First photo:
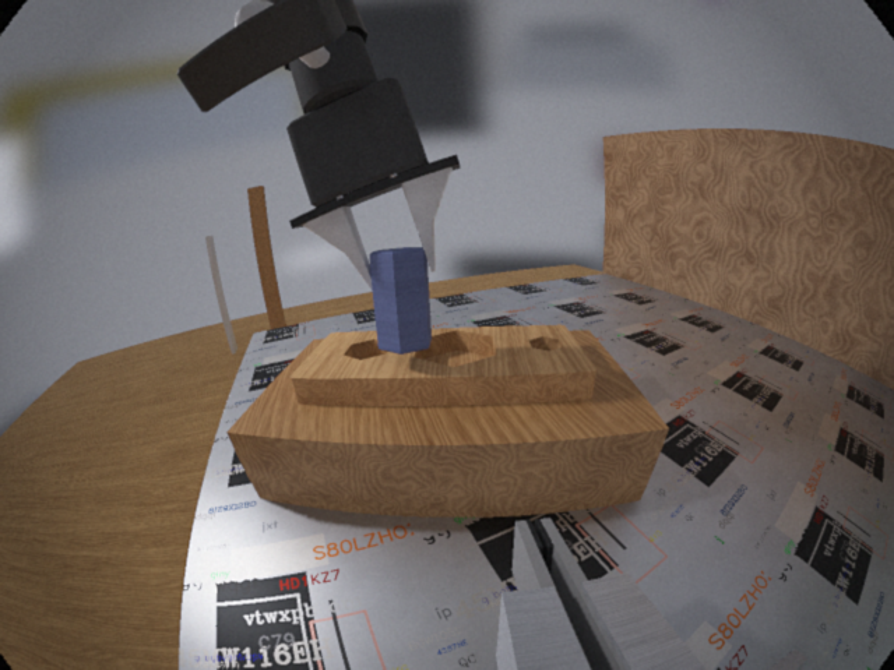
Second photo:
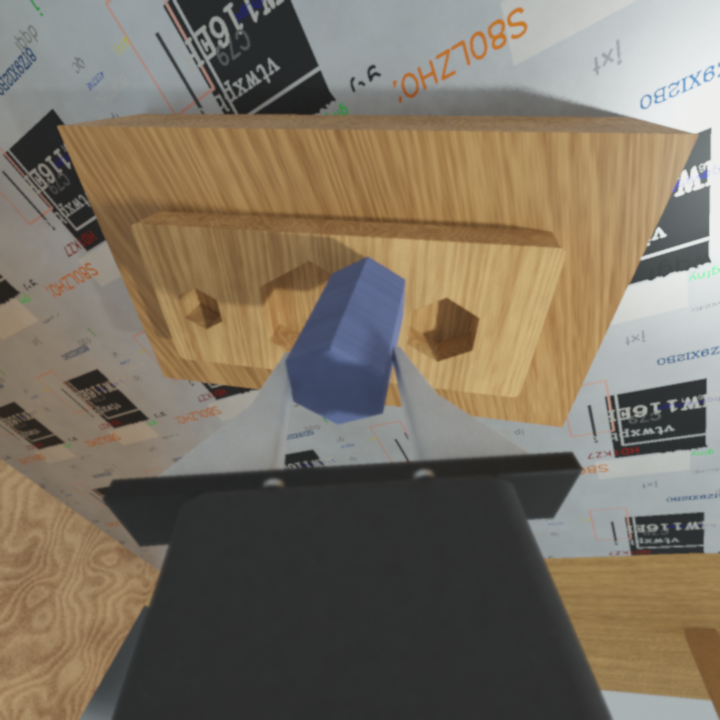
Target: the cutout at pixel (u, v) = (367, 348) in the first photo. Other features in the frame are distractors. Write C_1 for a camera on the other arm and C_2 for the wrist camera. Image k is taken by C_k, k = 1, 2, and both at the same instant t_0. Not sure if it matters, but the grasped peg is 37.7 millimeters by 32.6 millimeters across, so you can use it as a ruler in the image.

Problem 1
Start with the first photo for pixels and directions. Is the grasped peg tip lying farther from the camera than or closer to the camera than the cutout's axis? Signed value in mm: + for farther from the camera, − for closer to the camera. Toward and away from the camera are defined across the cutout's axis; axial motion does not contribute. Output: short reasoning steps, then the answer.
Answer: The first photo: tip at (406, 344), cutout at (367, 348)
The second photo: tip at (368, 294), cutout at (441, 331)
Let g be the gap along the axis, d the offset away from the first photo's camera, and s the offset to the right in the first photo
s ≈ 27.3 mm
In the first photo it looks -1.4 mm out along the axis: 0.92 g + 0.38 d - 0.02 s = -1.4
In the second photo it looks -16.6 mm out along the axis: 0.54 g + 0.83 d + 0.15 s = -16.6
Solving: g = 12.8 mm, d = -33.3 mm
Answer: -33.3
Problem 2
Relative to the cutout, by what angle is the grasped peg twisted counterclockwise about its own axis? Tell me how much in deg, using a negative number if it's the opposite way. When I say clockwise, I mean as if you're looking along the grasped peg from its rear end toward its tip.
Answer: 0
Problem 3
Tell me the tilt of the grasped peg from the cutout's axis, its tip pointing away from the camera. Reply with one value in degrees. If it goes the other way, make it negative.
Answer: -3
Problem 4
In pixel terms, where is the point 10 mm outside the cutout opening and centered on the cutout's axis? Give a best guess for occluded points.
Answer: (365, 336)
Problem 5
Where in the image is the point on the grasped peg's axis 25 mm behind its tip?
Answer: (402, 308)
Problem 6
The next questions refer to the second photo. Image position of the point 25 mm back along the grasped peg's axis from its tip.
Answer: (357, 325)
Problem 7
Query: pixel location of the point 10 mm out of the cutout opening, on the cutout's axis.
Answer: (441, 342)
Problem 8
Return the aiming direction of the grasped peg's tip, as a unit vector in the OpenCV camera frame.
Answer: [0.20, -0.64, 0.74]
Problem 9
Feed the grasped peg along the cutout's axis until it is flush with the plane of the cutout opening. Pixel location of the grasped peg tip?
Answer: (373, 281)
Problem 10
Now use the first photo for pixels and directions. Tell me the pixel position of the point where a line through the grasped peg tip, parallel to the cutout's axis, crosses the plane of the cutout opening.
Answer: (408, 362)
